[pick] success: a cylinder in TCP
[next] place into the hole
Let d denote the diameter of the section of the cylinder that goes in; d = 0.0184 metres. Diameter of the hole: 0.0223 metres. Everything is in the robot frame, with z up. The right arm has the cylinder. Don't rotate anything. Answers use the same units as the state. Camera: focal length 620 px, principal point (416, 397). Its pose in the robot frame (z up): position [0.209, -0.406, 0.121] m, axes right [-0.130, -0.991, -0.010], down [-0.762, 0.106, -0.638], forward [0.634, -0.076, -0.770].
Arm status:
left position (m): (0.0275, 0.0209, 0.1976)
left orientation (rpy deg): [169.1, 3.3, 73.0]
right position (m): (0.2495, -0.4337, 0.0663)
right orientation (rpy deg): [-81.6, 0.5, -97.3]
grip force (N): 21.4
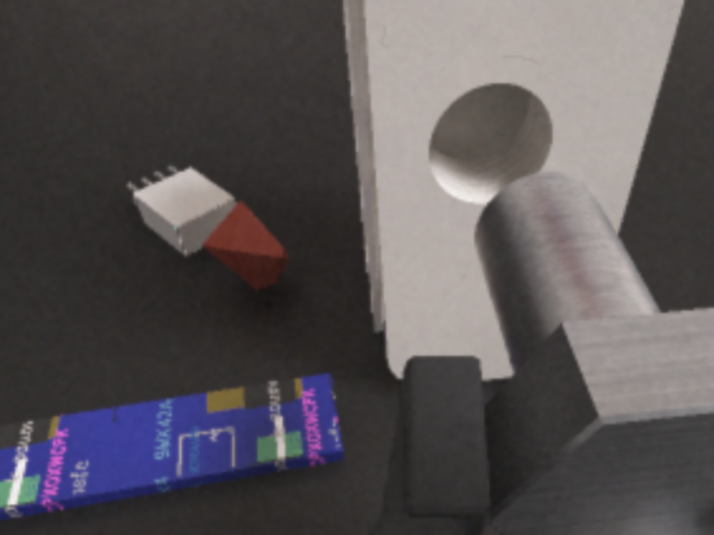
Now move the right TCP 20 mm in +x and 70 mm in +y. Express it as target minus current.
(0.0200, 0.0700, 0.0000)
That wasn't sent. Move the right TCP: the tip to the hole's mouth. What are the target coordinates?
(0.2781, -0.4332, 0.0637)
